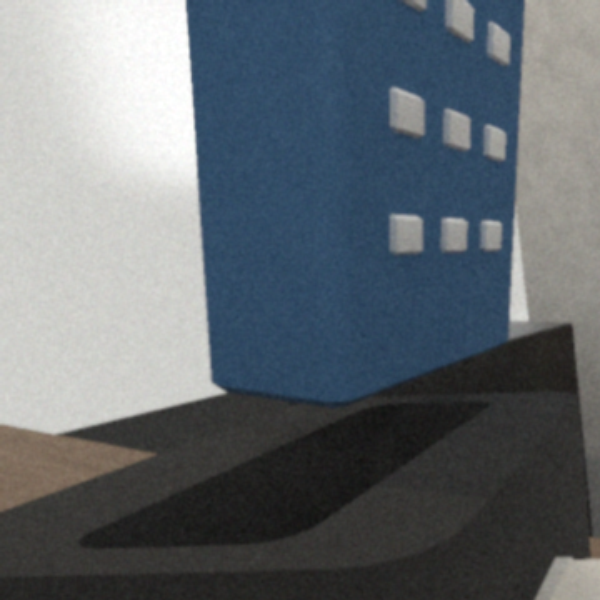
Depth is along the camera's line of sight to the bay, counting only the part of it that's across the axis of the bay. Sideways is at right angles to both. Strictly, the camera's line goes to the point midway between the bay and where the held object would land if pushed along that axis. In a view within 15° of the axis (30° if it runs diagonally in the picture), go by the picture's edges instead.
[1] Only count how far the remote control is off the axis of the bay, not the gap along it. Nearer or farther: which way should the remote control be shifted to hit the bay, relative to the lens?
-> Nearer
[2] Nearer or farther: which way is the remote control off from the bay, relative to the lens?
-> Farther
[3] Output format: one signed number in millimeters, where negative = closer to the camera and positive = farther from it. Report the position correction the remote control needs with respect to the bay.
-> -16.8
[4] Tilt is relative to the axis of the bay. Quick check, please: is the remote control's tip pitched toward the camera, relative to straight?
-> No
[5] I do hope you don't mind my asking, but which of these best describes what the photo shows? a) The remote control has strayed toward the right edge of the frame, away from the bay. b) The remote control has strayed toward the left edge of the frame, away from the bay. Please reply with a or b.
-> a
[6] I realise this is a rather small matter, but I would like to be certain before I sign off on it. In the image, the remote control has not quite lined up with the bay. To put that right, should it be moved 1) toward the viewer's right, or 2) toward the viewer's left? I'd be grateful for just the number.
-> 2
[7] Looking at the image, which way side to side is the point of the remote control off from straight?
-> Left
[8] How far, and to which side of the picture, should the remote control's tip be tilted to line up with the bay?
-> 7° to the right
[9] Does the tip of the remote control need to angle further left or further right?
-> Further right
